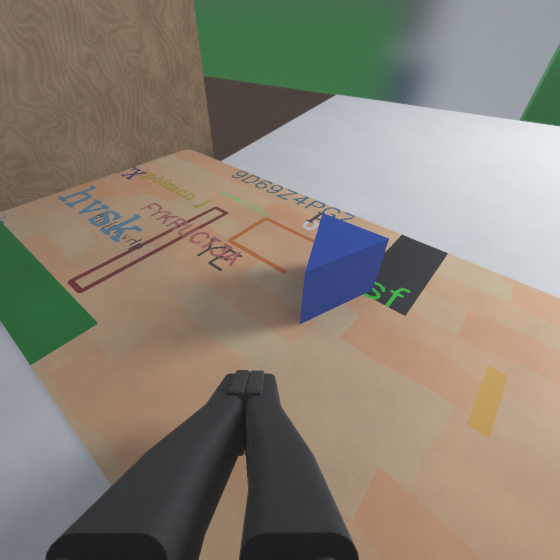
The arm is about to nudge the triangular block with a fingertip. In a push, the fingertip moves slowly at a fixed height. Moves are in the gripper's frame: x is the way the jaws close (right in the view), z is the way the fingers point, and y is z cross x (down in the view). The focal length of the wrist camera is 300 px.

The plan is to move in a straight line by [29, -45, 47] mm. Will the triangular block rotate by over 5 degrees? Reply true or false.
true

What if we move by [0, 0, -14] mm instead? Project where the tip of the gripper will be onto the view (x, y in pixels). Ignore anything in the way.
[246, 411]
